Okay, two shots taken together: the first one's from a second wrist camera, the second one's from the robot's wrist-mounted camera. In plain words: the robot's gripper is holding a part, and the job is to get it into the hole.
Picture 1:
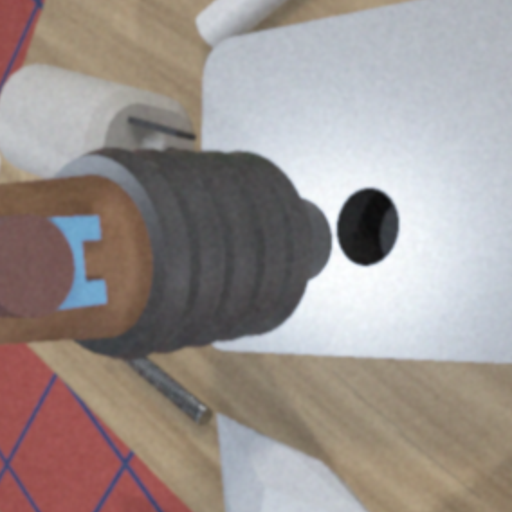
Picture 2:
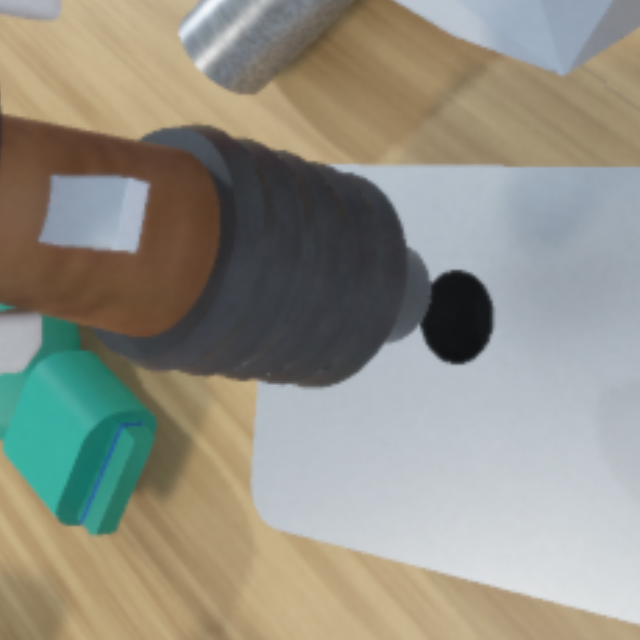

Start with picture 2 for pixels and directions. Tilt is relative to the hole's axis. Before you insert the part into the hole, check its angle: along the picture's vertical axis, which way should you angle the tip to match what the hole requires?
Up

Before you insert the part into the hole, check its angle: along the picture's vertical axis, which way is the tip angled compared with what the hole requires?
Down

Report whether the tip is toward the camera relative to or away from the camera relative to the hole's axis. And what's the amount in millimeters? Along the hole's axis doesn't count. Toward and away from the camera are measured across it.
Toward, 1.6 mm

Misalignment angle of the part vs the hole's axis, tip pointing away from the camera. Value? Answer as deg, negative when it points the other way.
1

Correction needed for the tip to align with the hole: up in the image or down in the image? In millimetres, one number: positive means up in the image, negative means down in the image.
-3.5

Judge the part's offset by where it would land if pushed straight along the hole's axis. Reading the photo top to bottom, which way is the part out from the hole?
Toward the top

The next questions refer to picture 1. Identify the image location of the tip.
(301, 239)

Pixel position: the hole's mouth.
(366, 227)

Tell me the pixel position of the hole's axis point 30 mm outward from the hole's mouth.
(254, 210)

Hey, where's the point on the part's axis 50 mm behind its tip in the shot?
(51, 260)

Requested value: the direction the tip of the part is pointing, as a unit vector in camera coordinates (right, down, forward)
[0.58, -0.14, 0.80]

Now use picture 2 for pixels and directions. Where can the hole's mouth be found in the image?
(456, 317)

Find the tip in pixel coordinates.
(393, 293)

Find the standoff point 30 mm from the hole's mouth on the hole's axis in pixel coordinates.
(319, 318)

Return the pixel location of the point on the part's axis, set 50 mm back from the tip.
(100, 229)

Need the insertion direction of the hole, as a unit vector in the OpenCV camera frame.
[0.57, 0.06, 0.82]

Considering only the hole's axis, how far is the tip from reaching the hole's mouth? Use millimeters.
16.8 mm

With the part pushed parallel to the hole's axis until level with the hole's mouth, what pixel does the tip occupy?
(464, 294)

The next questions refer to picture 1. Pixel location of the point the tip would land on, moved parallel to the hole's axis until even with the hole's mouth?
(360, 246)

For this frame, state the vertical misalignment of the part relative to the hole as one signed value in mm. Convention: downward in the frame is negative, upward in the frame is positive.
-3.7 mm

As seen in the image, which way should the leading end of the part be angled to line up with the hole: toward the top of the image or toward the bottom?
bottom

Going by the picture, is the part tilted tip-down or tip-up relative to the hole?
tip-up
